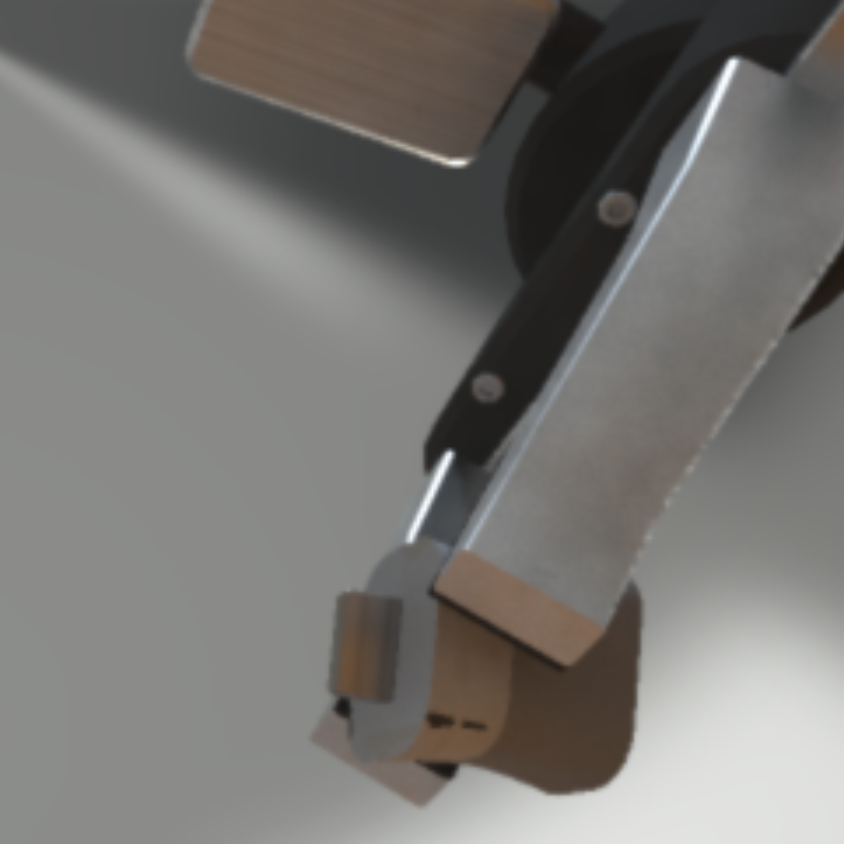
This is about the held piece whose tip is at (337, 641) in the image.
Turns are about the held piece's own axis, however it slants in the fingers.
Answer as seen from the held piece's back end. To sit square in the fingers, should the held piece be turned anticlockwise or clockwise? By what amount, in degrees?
25° clockwise
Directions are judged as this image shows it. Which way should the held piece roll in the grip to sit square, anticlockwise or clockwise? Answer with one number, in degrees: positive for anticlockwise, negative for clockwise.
25
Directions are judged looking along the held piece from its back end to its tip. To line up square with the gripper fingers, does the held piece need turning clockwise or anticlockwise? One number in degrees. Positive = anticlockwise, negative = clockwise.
-25
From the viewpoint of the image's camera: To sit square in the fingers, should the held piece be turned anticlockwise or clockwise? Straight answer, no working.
anticlockwise
